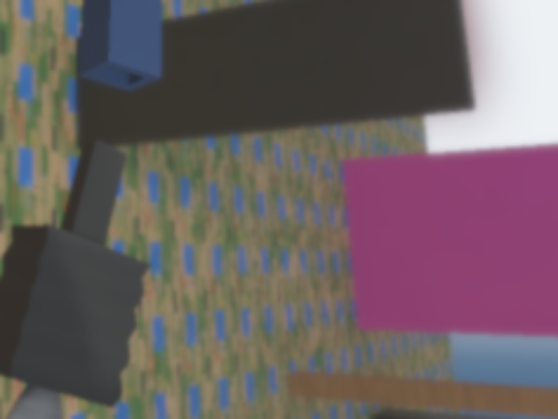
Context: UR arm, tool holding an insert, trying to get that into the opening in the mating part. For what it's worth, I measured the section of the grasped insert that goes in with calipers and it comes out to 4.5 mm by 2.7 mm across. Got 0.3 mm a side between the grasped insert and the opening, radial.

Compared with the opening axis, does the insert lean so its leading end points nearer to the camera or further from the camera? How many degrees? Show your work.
If it were straight, the insert would be seen about 73° from end-on
It's seen about 74° from end-on
Its back end leans 74 - 73 = 1° further from the camera, so its leading end points nearer to the camera
Answer: Nearer, 1 degree

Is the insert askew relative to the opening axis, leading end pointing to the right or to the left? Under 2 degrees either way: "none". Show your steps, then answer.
Leading end at (105, 147)
20 mm back along its center line: (58, 329)
If it were straight, that would be at (98, 336)
The difference has a component of 39.7 px to the left
At about 9.8 px/mm, that's 39.7 / 9.8 = 4.1 mm
Its back end leans asin(4.1 / 20) = 12° that way, so its leading end points to the right
Answer: Right

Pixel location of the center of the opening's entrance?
(119, 76)

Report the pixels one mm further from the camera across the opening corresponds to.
3.2

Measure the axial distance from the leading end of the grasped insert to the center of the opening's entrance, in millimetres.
9.0 mm

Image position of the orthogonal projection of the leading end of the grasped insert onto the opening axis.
(117, 151)

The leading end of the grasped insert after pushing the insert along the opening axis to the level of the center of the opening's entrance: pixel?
(107, 72)

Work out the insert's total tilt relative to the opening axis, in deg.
12 degrees
